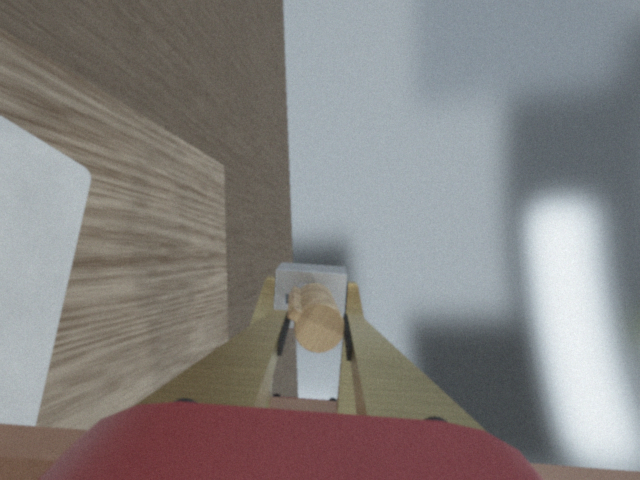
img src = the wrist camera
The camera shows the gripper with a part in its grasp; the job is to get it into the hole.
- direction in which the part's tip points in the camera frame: [-0.07, -0.07, 1.00]
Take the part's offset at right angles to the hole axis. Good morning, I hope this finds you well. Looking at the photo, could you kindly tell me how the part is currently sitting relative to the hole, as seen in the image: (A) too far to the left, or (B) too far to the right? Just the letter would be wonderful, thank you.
B
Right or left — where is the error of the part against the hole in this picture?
Right
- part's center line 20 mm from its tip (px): [316, 314]
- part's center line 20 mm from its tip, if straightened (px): [312, 314]
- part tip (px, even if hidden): [313, 302]
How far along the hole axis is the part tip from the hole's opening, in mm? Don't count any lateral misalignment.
Unclear from nearly end-on: probably 5 to 23 mm. A look from the side would settle it.
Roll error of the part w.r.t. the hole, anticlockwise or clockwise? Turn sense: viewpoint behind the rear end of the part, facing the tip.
clockwise
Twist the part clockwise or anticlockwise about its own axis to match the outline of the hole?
anticlockwise
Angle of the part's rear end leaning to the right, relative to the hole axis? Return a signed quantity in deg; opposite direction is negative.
+5
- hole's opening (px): [309, 300]
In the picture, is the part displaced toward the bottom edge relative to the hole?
No
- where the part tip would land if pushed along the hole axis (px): [314, 296]
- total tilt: 5°
